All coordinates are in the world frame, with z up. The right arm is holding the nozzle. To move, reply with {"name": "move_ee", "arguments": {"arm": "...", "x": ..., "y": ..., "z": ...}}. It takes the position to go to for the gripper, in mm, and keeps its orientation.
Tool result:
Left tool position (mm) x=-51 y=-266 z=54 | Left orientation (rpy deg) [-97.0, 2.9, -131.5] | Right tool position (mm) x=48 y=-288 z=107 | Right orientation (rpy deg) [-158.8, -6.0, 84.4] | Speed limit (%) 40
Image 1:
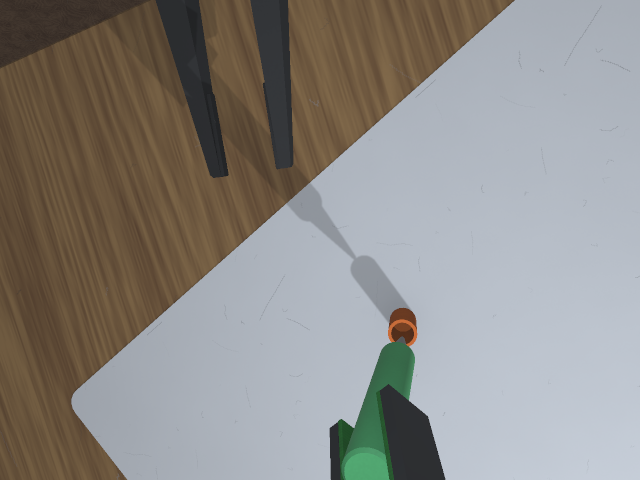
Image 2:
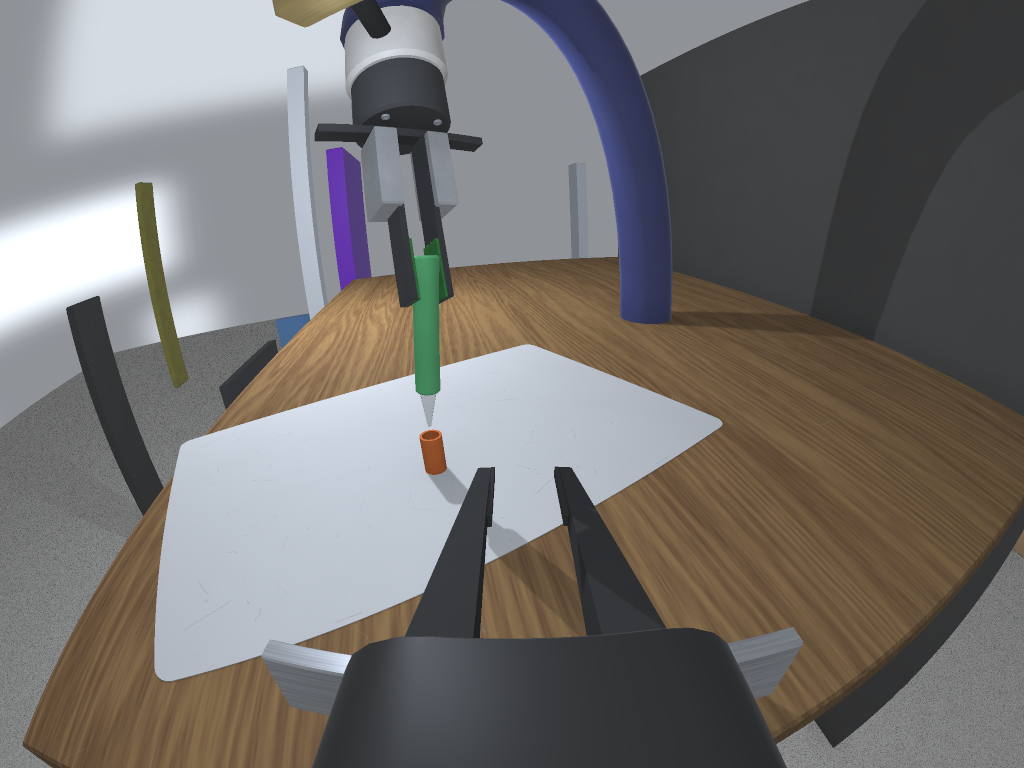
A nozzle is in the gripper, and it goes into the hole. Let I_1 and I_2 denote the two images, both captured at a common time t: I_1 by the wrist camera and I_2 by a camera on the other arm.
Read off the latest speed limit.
40%
